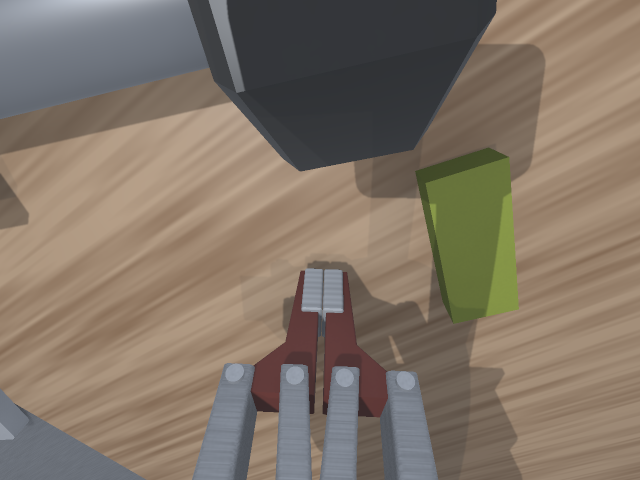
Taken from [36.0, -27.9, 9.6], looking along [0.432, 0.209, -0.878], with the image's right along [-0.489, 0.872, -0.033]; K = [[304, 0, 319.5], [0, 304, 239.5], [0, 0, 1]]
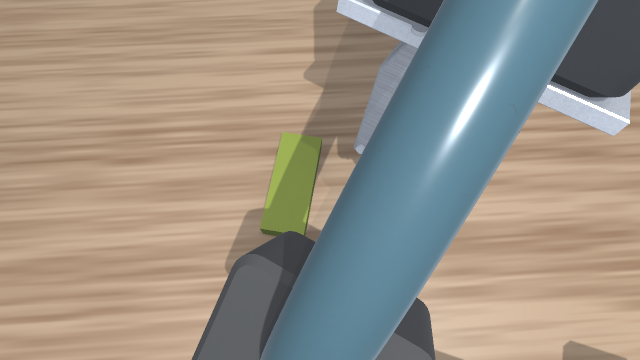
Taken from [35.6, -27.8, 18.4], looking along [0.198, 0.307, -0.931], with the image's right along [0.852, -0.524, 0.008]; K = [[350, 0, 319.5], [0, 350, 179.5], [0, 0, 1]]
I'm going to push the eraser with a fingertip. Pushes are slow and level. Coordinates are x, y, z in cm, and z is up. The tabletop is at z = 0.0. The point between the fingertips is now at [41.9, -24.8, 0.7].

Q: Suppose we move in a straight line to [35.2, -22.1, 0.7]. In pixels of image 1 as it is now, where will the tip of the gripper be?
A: [517, 159]

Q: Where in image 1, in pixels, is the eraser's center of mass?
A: [469, 243]

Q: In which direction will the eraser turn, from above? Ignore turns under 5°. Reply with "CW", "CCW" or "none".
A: CW
